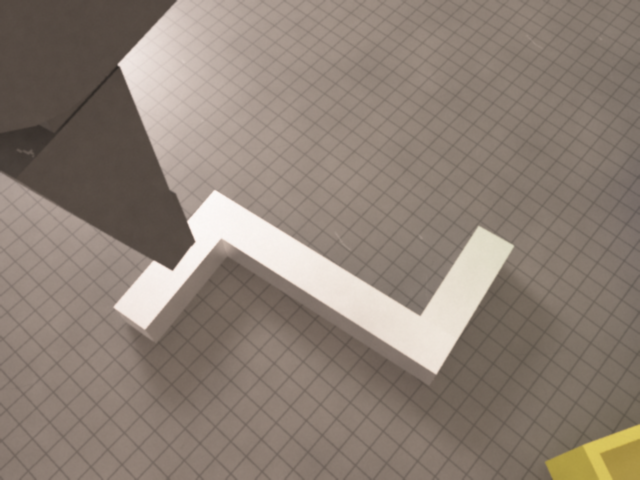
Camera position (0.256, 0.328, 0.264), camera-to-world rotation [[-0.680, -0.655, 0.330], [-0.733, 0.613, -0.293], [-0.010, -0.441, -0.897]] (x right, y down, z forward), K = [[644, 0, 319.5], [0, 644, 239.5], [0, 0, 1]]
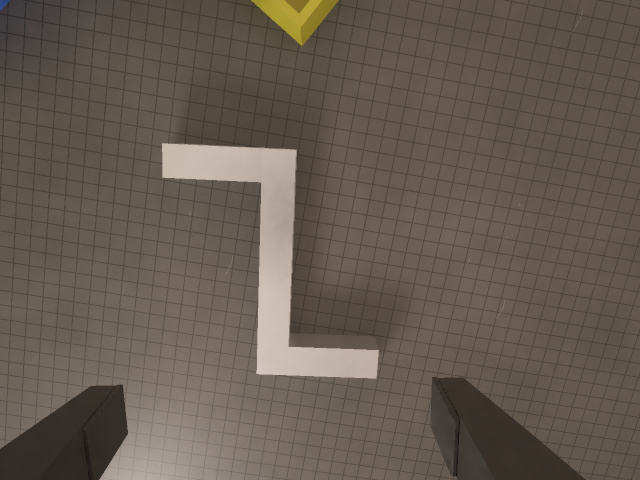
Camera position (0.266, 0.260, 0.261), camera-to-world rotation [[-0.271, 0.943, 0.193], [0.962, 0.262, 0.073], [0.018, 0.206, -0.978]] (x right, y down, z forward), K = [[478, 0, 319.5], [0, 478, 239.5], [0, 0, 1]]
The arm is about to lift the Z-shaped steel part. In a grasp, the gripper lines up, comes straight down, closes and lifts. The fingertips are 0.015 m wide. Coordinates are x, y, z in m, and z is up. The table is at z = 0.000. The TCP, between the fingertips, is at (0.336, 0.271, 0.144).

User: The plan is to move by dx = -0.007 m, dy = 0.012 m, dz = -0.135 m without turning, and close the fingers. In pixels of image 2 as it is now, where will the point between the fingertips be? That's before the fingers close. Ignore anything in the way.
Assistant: (319, 263)

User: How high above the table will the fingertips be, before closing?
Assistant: 0.009 m

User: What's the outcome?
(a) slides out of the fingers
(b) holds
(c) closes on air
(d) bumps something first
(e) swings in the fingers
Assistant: b

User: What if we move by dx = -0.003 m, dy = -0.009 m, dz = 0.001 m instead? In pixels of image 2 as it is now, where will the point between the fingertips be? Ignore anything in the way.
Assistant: (250, 390)

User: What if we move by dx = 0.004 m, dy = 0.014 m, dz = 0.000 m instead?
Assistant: (325, 429)
